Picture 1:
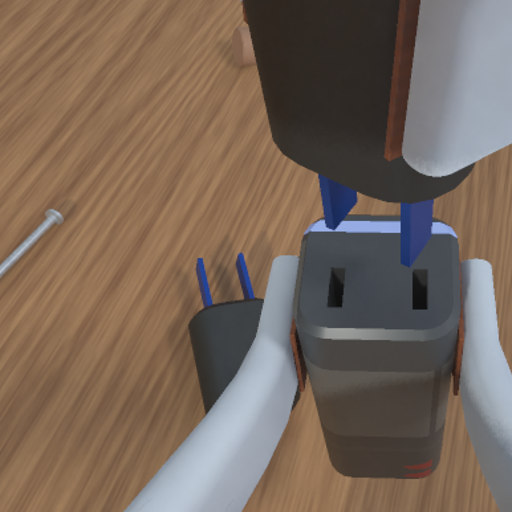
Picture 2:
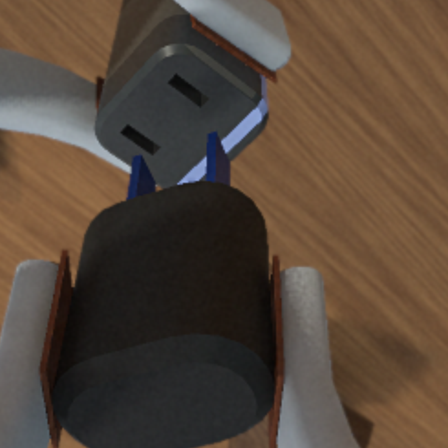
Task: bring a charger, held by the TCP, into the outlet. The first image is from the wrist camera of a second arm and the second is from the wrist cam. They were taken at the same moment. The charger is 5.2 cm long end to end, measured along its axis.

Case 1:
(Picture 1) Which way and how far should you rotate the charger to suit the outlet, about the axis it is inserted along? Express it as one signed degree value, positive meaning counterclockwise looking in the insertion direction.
+29°
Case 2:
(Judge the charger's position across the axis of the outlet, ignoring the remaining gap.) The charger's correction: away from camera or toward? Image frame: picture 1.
Toward the camera.
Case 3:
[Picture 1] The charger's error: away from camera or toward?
Away from the camera.
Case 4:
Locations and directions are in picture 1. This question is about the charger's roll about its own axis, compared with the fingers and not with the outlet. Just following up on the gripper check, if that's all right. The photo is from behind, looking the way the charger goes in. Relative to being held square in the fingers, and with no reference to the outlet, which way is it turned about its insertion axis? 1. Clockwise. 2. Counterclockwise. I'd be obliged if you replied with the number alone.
2
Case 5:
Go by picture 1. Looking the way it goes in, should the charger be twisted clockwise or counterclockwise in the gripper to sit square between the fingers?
It should be twisted clockwise in the gripper.
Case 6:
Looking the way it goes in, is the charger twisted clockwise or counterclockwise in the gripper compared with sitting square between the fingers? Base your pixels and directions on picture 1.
It's twisted counterclockwise in the gripper.
